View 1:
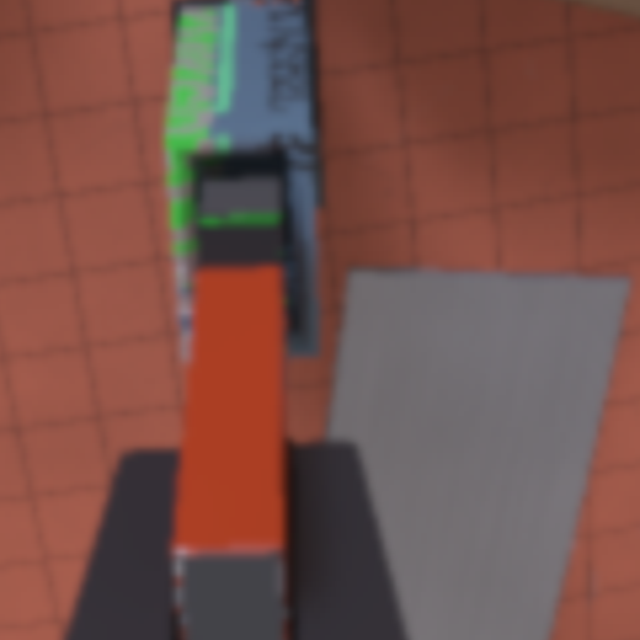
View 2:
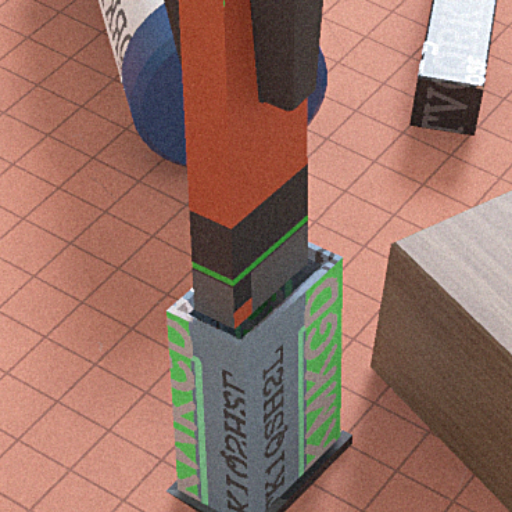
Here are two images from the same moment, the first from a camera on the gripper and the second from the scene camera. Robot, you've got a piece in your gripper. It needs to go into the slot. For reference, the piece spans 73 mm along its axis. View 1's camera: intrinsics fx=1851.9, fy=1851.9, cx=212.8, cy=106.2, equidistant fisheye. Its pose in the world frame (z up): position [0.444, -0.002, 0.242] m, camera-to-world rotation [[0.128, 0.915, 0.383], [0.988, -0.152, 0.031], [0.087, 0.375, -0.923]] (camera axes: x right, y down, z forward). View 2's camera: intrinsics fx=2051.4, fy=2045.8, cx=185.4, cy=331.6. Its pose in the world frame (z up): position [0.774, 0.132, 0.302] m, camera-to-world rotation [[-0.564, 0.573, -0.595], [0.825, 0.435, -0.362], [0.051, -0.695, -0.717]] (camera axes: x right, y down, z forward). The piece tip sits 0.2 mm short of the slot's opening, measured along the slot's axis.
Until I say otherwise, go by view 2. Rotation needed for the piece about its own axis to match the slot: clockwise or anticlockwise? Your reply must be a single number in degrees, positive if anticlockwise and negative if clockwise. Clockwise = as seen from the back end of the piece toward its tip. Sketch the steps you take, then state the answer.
Across its tip, its midline runs from [231, 277] to [271, 296]
Matched to the slot, that would run from [231, 277] to [271, 296]
So it's rolled about 0°
So: 0

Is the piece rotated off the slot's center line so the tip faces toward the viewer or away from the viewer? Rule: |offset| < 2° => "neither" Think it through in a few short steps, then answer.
If it were straight, the piece would be seen about 49° from end-on
It's seen about 49° from end-on
Its back end leans 49 - 49 = 0°
So: neither
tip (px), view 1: [246, 262]
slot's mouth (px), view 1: [245, 251]
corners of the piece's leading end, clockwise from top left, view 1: [203, 180], [278, 177], [287, 340], [215, 343]
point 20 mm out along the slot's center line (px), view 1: [242, 334]
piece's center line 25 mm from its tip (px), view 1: [243, 369]
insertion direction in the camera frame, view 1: [0.03, -0.38, 0.92]
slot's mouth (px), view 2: [255, 283]
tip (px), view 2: [251, 287]
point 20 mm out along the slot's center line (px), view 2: [253, 195]
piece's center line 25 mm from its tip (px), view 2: [248, 175]
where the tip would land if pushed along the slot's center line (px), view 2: [251, 287]
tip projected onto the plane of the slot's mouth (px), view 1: [246, 261]
